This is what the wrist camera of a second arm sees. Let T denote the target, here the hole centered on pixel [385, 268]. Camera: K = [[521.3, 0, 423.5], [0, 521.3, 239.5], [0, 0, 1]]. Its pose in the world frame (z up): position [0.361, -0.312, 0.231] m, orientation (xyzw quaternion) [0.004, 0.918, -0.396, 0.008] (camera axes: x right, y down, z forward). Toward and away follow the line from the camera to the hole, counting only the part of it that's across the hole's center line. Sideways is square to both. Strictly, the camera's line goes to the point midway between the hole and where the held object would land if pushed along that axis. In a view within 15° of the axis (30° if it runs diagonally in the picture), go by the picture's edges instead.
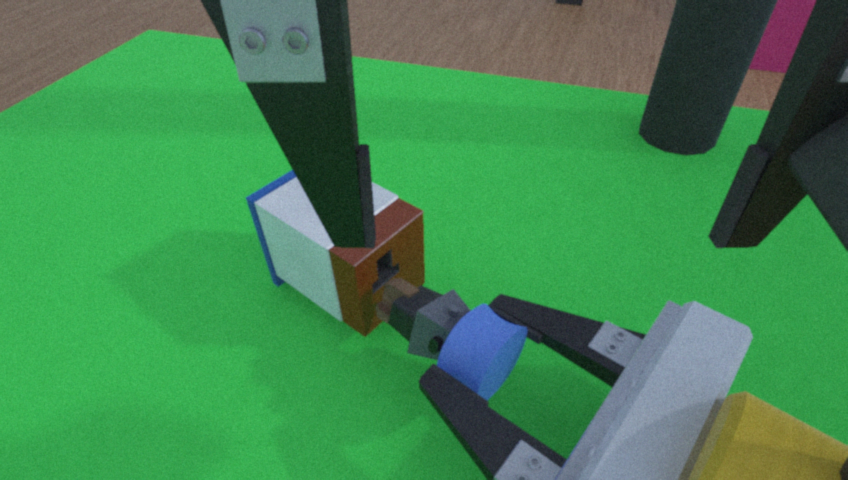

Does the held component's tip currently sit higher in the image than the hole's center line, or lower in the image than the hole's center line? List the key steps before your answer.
Tip at (387, 292), hole at (385, 268)
Gap along the axis ≈ 8.1 mm
Pushed straight in, it lands at (375, 284)
Its miss has a component of 18.8 px down in the image
Scale that way ≈ 2.07 px/mm
Offset = 18.8 / 2.07 = 9.1 mm
Answer: lower

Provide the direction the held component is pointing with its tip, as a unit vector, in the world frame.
[0.78, -0.63, 0.01]

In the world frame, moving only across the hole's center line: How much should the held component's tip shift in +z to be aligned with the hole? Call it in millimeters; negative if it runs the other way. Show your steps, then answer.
Move down in the image ≈ -9.1 mm, along [0.54, 0.65, -0.53]
Move away from the camera ≈ -0.1 mm, along [-0.34, -0.41, -0.85]
z: -9.1 × -0.53 + -0.1 × -0.85 = 4.9 mm
Answer: 4.9

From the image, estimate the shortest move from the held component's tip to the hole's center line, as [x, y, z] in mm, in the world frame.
[-4.9, -5.9, 4.9]

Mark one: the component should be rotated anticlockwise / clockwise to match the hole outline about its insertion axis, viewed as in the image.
anticlockwise

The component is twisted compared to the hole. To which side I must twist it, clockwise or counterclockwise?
Counterclockwise

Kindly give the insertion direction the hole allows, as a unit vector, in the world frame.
[0.77, -0.64, 0.00]

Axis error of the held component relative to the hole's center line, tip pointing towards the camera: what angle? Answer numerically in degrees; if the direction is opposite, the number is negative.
1
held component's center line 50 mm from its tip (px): (473, 347)
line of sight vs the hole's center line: 60°
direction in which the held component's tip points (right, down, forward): [-0.78, -0.43, 0.46]
